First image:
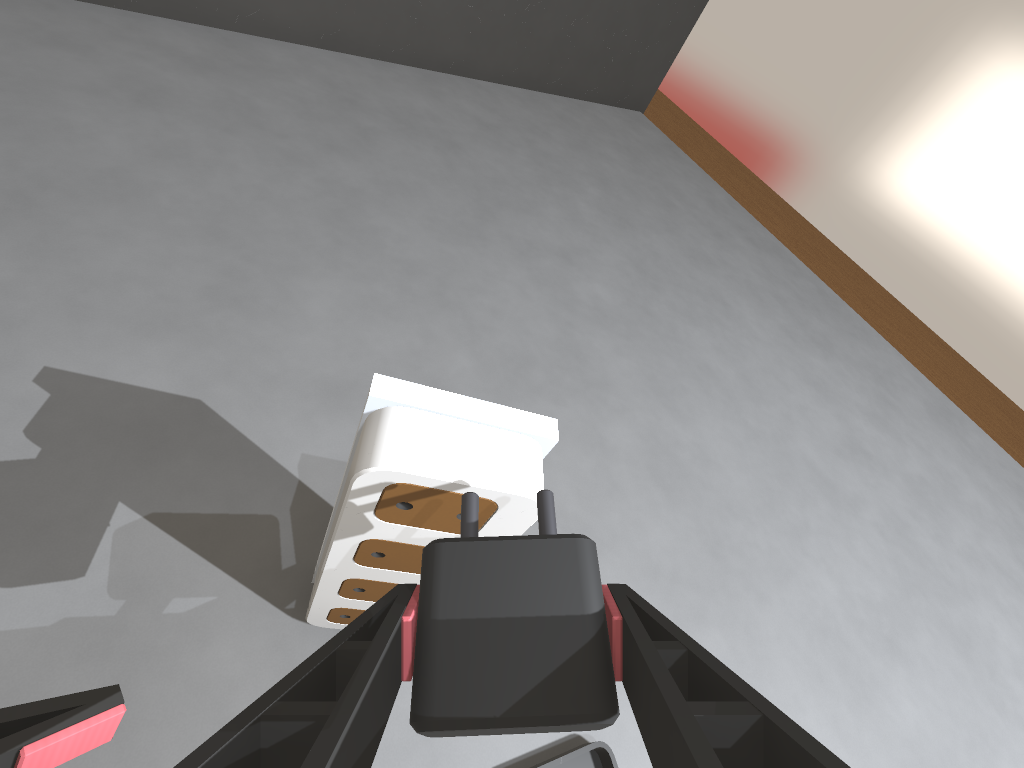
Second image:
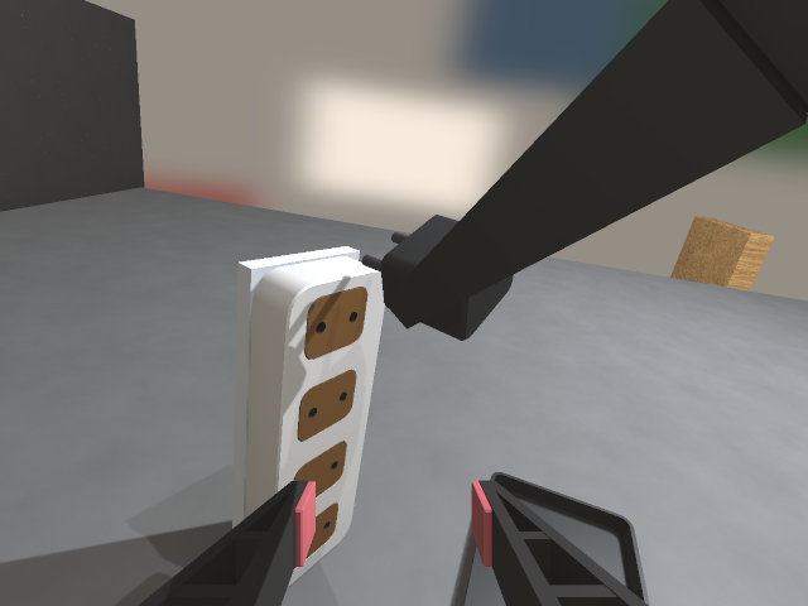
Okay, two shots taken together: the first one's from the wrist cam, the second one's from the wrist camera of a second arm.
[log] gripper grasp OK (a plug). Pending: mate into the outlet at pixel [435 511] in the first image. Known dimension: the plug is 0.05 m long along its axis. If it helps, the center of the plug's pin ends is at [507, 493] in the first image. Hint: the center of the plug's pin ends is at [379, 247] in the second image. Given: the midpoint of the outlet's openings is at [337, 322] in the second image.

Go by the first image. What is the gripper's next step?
Tilt the plug's back end 2.3 deg to the left and 2.4 deg toward the viewer, pivoting on its tip. Roll it 22.5 deg clockwise, as seen from its back end. Move the plug 19.8 mm to the left and 29.1 mm away from the viewer. Then push it straight in.

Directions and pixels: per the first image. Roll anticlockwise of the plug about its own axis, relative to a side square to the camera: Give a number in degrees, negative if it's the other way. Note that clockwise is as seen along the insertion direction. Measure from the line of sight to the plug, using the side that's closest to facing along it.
-0.4
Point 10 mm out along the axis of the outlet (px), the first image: [431, 543]
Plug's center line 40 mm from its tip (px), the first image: [513, 674]
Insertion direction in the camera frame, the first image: [0.00, -0.76, 0.65]
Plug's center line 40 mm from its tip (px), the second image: [468, 280]
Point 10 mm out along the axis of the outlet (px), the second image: [355, 331]
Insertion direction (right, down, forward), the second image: [-0.78, -0.34, 0.53]
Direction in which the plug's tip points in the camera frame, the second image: [-0.80, -0.35, 0.48]
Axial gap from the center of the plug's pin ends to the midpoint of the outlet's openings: 8.3 mm
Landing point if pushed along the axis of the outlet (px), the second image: [364, 242]
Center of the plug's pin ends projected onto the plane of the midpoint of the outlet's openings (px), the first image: [507, 465]
